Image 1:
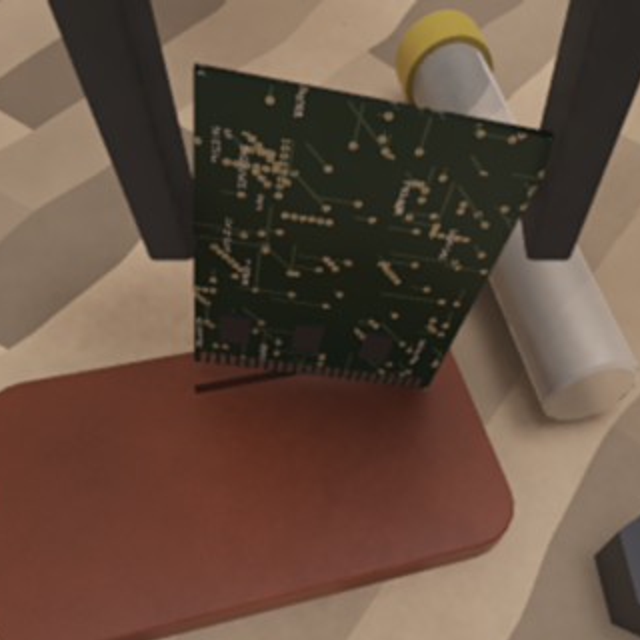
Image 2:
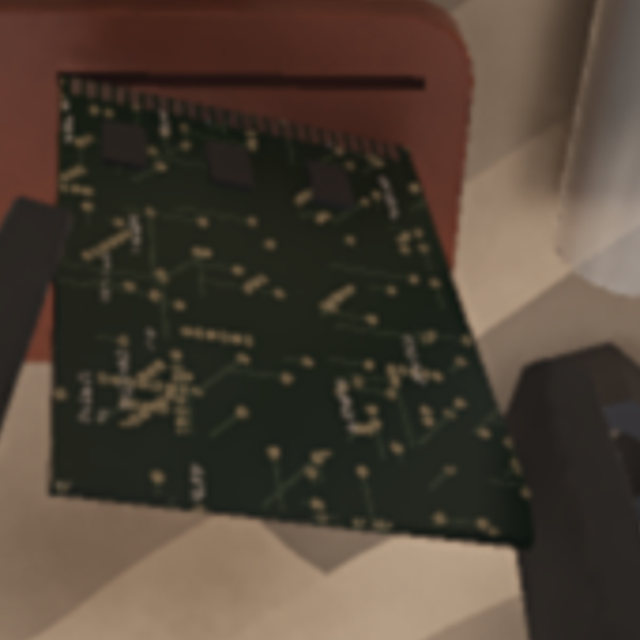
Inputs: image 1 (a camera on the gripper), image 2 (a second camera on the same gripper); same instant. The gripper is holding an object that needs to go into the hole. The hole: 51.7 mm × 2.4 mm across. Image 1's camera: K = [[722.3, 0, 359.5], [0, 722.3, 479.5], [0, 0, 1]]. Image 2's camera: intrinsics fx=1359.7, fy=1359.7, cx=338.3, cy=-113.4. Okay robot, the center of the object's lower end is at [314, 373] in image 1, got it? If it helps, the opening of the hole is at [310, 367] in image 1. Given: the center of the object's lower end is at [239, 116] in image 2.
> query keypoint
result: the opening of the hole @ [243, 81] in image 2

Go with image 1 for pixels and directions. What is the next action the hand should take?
Tilt the object's tail end 6.8° left and 2.4° away from the camera, pivoting on its leading end. Turn it 16.7° counterclockwise, as seen from its tail end. Move the object 0.1 cm left and 0.4 cm away from the camera. Then slide it straight in.
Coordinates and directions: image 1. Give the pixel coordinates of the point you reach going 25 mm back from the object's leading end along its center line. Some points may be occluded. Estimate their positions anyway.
[333, 299]
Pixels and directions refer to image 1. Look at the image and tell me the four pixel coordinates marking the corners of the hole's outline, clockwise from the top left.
[193, 385], [417, 343], [421, 351], [195, 394]
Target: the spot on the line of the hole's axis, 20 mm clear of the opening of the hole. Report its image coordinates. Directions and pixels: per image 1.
[313, 307]
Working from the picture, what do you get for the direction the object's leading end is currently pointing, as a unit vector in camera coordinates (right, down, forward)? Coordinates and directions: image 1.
[-0.20, 0.42, 0.89]
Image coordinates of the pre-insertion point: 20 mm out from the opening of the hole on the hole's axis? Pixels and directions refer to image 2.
[243, 159]
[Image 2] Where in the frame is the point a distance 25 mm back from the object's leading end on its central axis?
[260, 234]
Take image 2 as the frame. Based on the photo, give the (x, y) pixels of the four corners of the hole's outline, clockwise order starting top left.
[56, 71], [425, 76], [424, 91], [57, 86]
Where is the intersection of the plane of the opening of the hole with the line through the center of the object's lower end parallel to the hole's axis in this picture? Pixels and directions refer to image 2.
[239, 104]
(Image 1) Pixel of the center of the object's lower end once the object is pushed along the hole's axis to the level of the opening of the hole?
[313, 381]
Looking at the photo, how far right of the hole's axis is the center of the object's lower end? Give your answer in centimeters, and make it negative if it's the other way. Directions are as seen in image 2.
0.0
